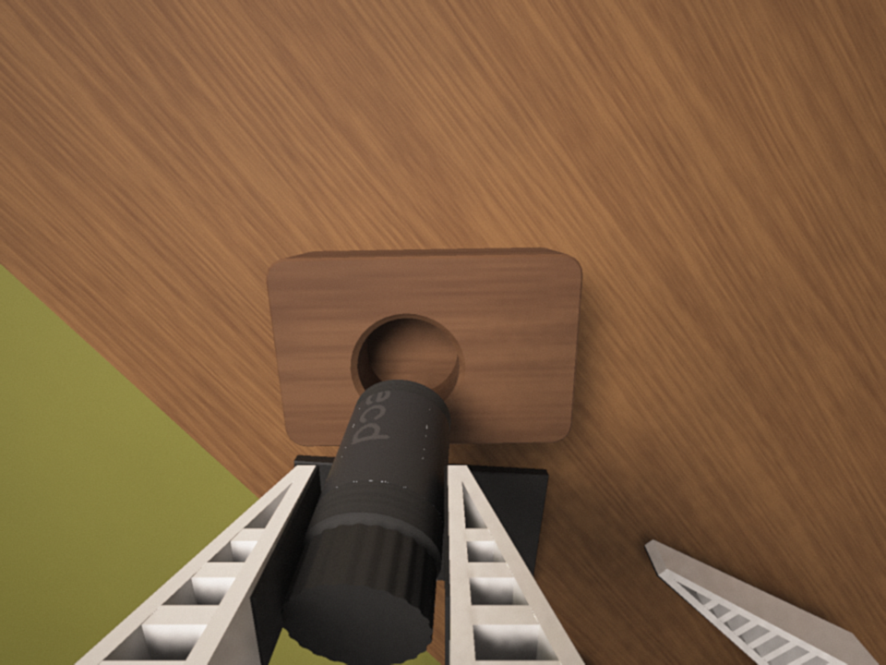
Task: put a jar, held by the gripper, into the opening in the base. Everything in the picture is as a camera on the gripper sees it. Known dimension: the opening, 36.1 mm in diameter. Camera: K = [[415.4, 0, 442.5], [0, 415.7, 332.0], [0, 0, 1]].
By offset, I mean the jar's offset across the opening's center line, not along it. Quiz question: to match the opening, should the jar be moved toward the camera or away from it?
Toward it

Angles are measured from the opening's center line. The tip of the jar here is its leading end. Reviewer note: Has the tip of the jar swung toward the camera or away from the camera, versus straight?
The tip has swung 14° toward the camera.

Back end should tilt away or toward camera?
toward

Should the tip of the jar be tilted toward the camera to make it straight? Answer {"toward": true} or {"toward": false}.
{"toward": false}
